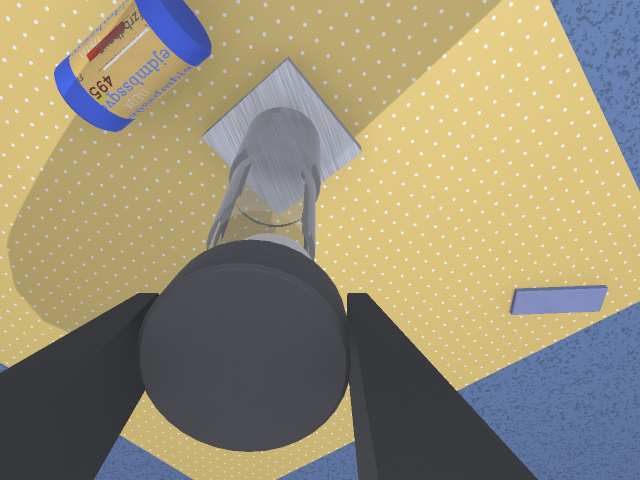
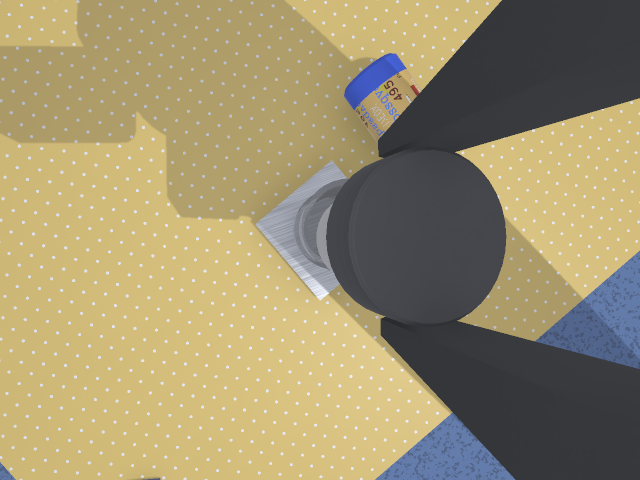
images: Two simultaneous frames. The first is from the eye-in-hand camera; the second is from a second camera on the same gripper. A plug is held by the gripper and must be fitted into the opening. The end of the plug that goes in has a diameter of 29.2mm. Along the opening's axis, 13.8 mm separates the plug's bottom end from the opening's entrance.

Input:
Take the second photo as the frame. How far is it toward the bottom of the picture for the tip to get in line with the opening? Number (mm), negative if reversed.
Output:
-3.9
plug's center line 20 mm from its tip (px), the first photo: (260, 308)
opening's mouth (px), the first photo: (261, 252)
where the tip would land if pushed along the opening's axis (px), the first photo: (273, 252)
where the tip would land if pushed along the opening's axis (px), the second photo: (350, 237)
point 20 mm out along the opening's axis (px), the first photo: (253, 291)
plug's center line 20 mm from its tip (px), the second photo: (384, 237)
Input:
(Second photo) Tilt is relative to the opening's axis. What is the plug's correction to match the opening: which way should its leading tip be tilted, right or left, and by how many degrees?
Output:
Right, 14 degrees
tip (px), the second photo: (356, 237)
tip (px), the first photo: (269, 278)
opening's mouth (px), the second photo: (349, 226)
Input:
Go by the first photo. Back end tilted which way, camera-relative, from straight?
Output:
Toward the camera.
